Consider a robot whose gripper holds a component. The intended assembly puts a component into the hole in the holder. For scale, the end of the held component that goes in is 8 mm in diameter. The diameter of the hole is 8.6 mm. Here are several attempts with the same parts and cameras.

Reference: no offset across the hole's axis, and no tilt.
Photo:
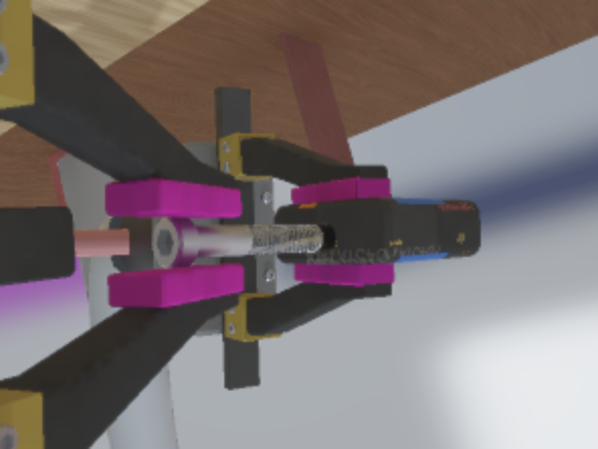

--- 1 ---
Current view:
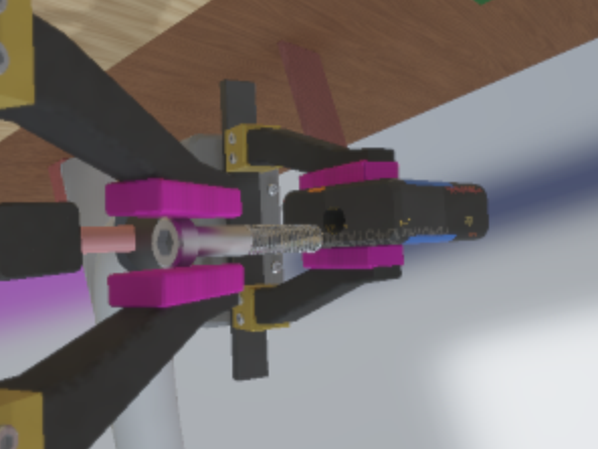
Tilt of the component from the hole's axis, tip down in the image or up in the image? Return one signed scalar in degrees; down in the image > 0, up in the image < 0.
0
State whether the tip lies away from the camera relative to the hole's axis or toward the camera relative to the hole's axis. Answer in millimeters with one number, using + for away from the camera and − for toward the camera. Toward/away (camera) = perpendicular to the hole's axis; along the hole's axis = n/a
1.3
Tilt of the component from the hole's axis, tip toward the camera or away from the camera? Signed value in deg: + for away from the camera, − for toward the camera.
0
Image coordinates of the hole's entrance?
[333, 220]
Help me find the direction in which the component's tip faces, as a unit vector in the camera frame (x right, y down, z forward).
[0.74, -0.01, 0.68]
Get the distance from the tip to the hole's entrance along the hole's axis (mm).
7.6 mm

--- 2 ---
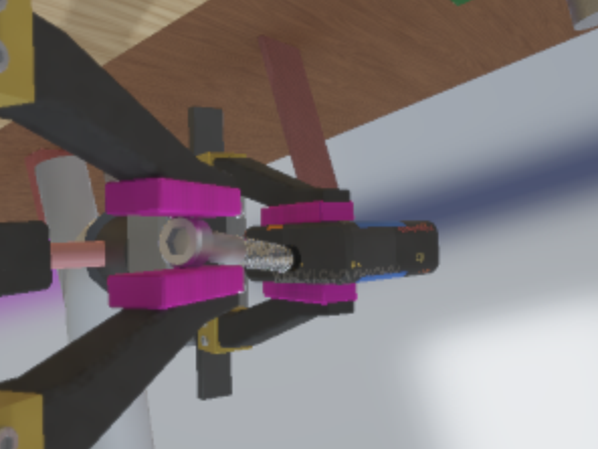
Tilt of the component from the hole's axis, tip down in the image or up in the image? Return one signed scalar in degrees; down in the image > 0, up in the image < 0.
6
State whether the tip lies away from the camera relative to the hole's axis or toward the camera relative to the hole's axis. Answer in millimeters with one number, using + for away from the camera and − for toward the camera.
-2.7
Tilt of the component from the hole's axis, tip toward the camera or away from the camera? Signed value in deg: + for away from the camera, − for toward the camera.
16
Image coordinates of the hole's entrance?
[290, 258]
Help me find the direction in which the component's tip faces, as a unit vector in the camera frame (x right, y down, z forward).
[0.50, 0.12, 0.86]
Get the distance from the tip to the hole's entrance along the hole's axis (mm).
6.8 mm

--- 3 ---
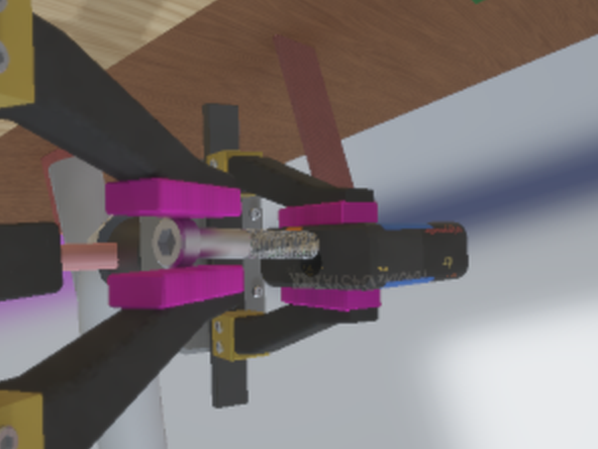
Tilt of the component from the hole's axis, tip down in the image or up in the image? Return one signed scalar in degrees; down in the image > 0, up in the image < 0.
2
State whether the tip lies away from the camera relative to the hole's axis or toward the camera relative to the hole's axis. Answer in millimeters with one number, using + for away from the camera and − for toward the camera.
-0.5
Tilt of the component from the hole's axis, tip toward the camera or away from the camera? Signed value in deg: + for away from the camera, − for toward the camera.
2
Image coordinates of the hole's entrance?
[310, 262]
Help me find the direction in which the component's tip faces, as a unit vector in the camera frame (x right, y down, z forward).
[0.71, 0.04, 0.71]
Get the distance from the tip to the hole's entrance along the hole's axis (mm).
0.7 mm
